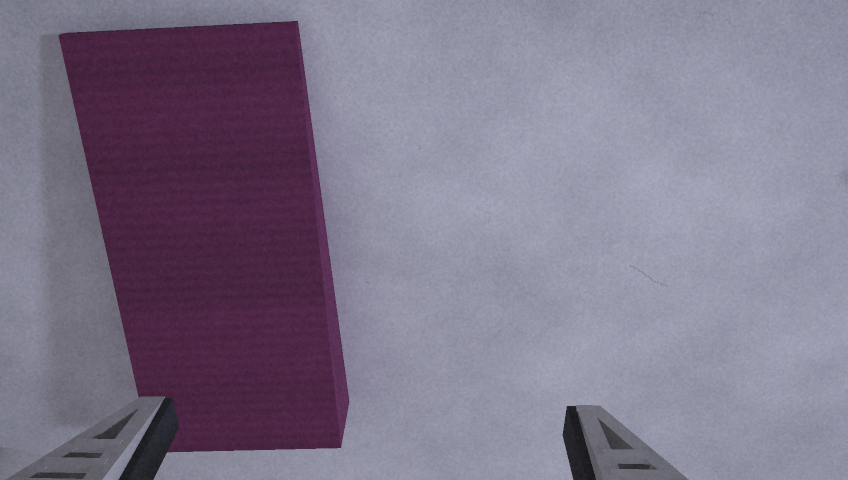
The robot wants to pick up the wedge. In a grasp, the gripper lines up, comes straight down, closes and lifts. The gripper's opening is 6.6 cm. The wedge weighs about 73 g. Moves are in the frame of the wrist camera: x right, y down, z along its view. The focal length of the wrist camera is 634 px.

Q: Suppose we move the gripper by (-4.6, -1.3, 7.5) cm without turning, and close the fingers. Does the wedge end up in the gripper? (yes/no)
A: yes

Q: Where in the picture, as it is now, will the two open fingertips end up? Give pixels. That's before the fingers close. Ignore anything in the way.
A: (116, 296) and (345, 300)

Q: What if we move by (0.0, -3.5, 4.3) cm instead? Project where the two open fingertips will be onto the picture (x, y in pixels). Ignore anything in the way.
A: (246, 216) and (524, 220)

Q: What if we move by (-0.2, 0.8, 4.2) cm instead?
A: (237, 397) and (516, 403)

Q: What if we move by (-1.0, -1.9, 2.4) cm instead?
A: (172, 290) and (489, 296)

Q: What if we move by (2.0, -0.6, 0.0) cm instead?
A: (291, 376) and (679, 384)

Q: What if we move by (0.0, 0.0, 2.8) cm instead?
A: (228, 376) and (535, 382)

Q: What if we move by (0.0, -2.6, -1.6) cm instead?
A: (133, 265) and (589, 272)
